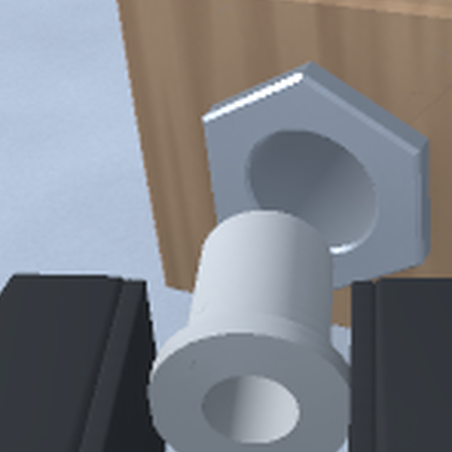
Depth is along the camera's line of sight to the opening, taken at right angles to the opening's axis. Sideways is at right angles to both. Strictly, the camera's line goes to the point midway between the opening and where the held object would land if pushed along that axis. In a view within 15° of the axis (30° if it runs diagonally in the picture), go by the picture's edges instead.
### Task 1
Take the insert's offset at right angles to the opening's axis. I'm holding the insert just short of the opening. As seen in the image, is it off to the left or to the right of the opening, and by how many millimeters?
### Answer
To the right, 1 mm
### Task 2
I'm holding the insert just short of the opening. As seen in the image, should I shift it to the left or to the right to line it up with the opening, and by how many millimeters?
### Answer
To the left, 1 mm
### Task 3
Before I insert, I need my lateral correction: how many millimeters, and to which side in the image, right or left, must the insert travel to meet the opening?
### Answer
1 mm, left
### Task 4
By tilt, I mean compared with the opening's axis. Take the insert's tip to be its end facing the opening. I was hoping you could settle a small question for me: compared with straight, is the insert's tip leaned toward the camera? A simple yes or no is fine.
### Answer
No
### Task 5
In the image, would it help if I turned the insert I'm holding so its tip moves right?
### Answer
Yes
